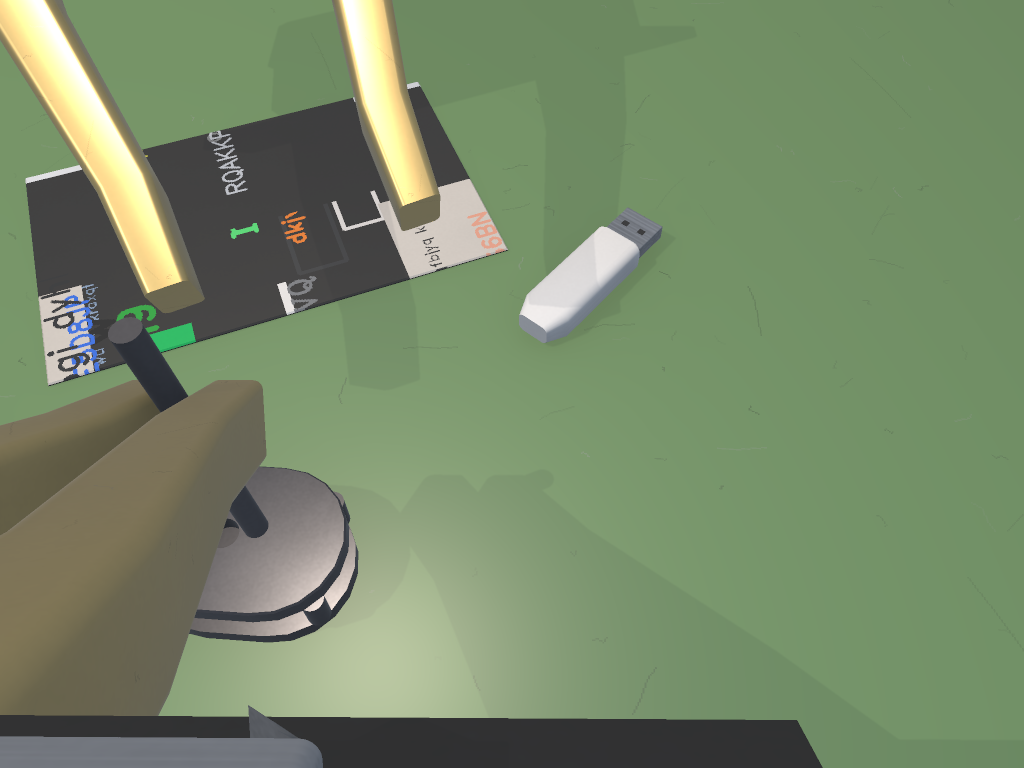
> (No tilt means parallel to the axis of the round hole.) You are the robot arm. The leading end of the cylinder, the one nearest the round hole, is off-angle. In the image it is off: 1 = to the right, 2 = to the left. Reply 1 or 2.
1
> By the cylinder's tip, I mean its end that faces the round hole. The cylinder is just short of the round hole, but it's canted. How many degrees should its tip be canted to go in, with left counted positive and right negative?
+3°
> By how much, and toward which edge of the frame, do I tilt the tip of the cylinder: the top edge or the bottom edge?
2° toward the top edge
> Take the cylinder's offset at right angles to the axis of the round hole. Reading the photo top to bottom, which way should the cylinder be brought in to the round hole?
Toward the top
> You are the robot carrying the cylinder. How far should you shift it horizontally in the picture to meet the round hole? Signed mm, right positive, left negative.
-9.2 mm
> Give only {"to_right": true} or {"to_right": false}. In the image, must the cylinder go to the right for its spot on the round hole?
{"to_right": false}
